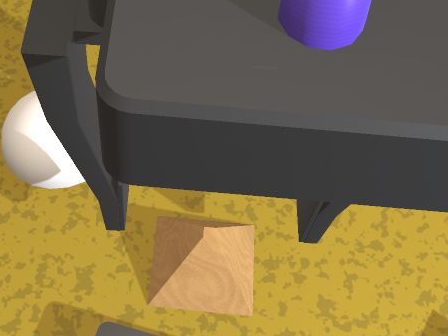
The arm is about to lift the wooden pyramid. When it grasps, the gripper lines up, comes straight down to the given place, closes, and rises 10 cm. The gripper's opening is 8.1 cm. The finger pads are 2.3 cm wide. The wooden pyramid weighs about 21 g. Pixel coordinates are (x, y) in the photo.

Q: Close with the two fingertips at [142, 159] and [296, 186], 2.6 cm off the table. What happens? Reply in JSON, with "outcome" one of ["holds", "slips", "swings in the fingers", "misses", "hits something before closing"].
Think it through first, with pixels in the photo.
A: Way in: clear.
Between the pads: nothing. They close 2.0 cm to the side of it.
Answer: {"outcome": "misses"}
